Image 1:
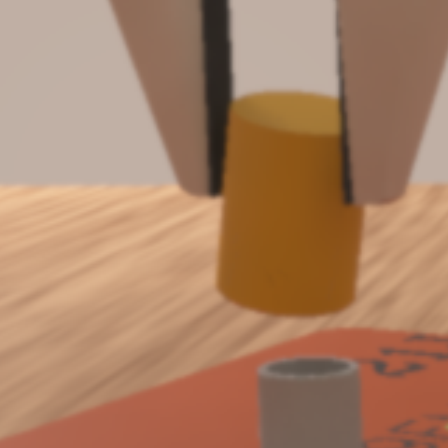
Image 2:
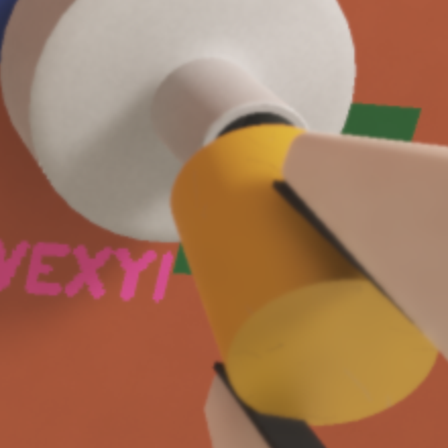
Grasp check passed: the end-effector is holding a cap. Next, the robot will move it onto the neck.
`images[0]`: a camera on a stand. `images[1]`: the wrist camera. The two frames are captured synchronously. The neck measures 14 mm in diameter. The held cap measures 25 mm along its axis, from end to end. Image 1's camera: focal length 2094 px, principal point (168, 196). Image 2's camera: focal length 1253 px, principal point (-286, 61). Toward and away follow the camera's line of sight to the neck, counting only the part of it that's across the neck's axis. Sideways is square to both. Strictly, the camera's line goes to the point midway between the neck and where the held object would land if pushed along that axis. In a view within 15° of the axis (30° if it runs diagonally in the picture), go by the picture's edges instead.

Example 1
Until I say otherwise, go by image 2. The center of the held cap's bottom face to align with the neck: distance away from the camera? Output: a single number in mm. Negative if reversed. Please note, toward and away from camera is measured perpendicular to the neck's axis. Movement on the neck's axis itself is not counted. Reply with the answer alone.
3.9
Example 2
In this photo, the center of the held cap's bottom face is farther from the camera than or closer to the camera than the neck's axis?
closer
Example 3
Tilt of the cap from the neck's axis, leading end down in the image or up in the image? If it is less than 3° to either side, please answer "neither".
up
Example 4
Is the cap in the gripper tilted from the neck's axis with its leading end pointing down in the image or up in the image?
up
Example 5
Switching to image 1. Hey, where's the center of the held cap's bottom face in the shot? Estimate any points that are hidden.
(285, 291)
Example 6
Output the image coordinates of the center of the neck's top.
(308, 366)
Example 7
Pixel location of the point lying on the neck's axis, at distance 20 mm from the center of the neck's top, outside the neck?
(302, 221)
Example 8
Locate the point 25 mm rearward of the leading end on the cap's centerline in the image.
(303, 112)
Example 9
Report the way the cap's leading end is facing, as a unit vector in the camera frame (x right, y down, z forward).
[-0.08, 0.94, 0.33]
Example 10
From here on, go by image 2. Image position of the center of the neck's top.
(255, 156)
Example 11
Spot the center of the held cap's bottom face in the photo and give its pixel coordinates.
(257, 192)
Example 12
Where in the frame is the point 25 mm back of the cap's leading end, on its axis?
(331, 355)
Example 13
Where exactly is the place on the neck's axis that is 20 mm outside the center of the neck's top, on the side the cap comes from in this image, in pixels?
(337, 233)
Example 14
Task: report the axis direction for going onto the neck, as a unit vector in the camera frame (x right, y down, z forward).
[-0.03, -0.34, 0.94]
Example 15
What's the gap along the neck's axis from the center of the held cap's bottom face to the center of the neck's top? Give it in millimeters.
11.3 mm
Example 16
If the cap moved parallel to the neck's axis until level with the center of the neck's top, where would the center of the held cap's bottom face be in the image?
(216, 152)
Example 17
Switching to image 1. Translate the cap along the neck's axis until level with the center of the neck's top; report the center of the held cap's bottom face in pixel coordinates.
(288, 373)
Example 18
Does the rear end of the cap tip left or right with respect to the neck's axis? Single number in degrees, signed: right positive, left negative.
8
